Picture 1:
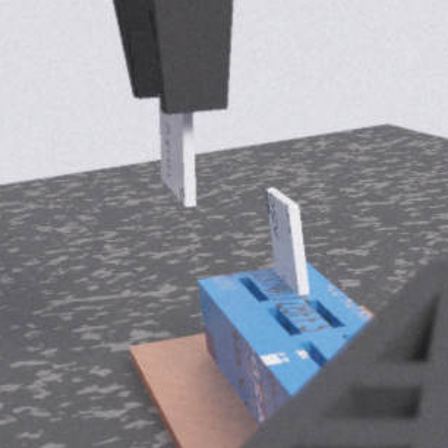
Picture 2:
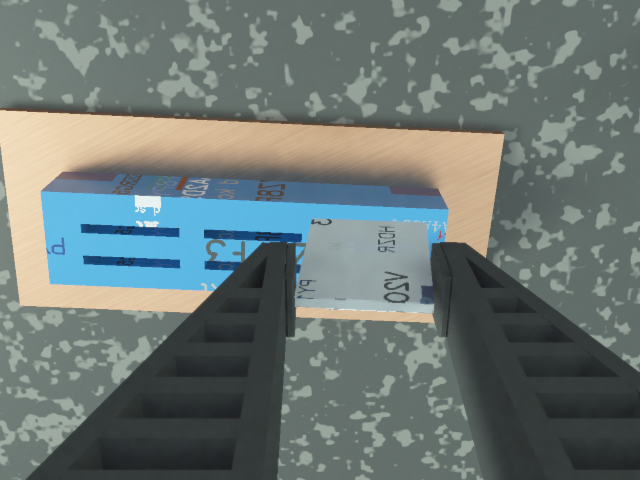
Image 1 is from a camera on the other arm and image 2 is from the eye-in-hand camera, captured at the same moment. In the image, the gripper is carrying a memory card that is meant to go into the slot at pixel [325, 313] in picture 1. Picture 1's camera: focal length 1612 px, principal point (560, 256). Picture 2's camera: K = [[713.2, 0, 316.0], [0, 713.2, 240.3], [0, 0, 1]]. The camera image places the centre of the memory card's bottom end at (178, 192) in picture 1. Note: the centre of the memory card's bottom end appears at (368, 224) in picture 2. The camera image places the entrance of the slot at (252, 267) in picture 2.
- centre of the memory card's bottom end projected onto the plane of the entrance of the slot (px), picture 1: (193, 304)
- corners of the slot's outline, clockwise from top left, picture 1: (305, 301), (316, 299), (345, 326), (333, 328)

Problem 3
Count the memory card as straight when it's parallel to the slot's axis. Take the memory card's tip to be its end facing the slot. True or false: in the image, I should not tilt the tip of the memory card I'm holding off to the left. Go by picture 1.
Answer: True

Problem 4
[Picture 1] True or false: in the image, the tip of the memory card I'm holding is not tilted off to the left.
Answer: False
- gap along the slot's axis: 0.0240 m

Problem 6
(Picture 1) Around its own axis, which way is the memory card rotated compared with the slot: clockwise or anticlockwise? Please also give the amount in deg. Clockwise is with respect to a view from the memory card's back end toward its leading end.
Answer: anticlockwise, 3°

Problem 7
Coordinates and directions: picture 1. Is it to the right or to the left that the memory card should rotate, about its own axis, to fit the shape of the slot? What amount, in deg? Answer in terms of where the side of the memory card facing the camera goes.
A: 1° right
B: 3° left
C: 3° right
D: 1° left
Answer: B

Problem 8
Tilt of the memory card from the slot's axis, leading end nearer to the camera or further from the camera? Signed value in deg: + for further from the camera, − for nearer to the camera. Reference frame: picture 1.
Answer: 4
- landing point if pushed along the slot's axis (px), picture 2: (361, 188)
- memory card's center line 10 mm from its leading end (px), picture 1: (176, 145)
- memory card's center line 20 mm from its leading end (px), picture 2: (365, 271)
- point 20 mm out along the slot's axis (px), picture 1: (313, 216)

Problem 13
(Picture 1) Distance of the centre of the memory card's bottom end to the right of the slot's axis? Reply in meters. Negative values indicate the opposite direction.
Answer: -0.0261

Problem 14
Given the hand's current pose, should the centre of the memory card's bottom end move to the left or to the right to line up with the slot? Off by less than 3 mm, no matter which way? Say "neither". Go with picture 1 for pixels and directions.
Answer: right

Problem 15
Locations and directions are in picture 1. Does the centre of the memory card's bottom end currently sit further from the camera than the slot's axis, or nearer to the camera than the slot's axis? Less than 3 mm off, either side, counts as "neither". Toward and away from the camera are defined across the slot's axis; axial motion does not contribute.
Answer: further

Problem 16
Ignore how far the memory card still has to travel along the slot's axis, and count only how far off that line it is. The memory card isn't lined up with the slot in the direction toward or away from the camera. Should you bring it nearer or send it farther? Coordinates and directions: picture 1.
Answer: Nearer

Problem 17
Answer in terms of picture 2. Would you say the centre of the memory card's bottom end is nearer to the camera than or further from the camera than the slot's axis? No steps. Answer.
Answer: nearer

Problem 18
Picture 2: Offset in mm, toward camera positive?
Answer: 21.7 mm
